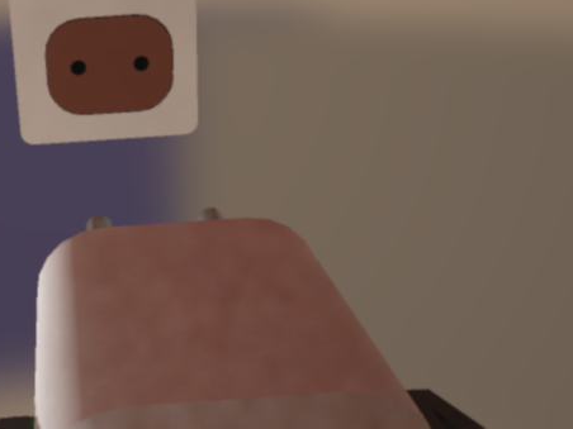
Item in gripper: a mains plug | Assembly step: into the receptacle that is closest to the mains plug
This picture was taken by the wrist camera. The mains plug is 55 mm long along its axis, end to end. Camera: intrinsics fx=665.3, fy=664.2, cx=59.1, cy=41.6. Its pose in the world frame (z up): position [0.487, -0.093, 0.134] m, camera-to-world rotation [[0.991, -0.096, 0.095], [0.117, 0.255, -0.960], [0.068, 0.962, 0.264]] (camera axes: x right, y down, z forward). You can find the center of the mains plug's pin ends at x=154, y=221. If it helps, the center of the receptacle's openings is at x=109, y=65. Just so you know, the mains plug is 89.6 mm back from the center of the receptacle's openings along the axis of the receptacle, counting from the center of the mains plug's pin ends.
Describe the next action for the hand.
It's lined up and straight, so guide it straight in.
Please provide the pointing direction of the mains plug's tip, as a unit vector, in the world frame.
[0.10, -0.99, 0.00]
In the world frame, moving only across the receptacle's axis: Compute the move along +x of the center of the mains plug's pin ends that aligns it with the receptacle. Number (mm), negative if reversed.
-0.2
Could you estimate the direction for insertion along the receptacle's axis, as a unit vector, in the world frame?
[0.11, -0.99, 0.00]
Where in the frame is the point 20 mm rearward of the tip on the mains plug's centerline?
x=175, y=294
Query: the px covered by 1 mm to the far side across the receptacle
3.2
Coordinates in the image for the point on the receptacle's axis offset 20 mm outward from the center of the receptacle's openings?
x=115, y=87
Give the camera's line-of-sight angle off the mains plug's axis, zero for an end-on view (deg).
32
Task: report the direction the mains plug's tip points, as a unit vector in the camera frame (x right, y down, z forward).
[-0.02, -0.26, 0.96]
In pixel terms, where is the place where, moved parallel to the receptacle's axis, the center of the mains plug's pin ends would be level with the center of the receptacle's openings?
x=110, y=65
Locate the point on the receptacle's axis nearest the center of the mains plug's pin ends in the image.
x=152, y=221
